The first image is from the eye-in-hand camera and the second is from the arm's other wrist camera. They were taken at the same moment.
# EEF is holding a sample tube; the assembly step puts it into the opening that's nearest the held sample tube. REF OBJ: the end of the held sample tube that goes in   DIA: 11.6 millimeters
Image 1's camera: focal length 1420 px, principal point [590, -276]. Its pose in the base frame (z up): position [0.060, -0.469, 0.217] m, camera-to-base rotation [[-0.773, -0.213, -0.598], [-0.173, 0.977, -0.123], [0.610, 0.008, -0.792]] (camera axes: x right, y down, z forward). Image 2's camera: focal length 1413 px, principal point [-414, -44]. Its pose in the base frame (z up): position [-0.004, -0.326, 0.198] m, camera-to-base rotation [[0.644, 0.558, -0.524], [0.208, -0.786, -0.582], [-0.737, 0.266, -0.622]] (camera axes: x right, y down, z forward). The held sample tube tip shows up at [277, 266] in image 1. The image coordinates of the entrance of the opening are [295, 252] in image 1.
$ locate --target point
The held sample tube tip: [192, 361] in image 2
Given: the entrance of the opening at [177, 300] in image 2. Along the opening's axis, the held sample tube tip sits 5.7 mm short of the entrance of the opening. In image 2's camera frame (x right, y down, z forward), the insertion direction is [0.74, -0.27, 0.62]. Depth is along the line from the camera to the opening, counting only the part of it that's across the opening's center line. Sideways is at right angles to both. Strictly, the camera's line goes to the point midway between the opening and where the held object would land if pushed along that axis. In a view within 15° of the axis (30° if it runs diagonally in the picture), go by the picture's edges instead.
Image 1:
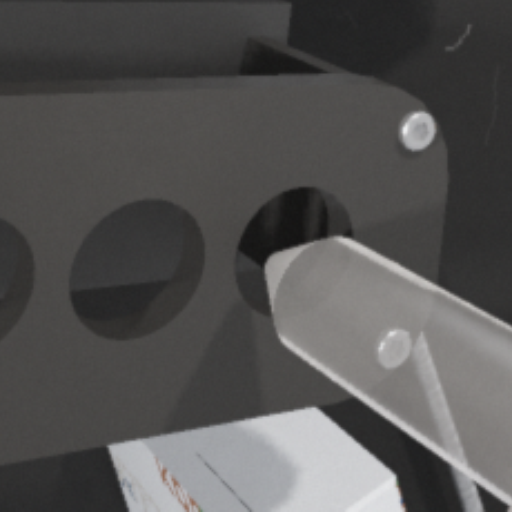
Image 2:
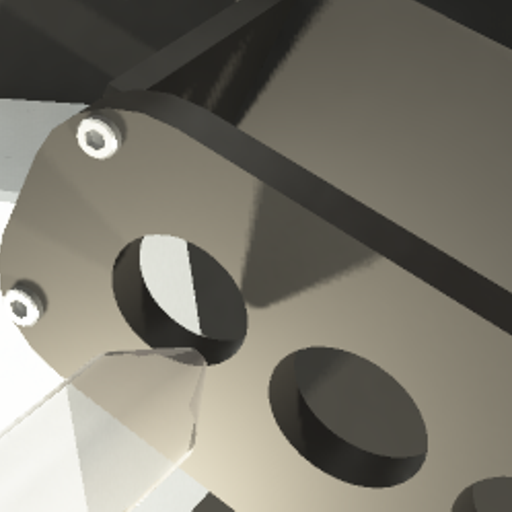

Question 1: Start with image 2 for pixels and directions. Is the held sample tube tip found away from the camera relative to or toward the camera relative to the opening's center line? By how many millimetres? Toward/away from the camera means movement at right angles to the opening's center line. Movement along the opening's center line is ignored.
Toward, 0.5 mm
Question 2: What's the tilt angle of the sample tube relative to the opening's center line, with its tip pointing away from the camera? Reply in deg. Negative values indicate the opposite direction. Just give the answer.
-1
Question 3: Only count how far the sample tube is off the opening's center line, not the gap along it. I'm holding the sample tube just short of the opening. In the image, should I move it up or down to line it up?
up
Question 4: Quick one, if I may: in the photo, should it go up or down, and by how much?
Up, 5.0 mm
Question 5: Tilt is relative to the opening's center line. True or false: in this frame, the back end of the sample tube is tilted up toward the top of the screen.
True
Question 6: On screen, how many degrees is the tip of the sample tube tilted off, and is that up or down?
2°, down
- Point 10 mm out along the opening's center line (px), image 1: [337, 280]
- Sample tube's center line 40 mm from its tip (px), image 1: [499, 404]
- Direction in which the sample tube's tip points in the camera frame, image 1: [-0.64, 0.00, 0.77]
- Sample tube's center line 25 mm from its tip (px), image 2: [48, 485]
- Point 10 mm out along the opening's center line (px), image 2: [128, 343]
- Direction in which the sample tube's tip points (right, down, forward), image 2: [0.76, -0.26, 0.59]
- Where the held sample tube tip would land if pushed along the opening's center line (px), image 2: [219, 336]
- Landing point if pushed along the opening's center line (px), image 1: [254, 249]
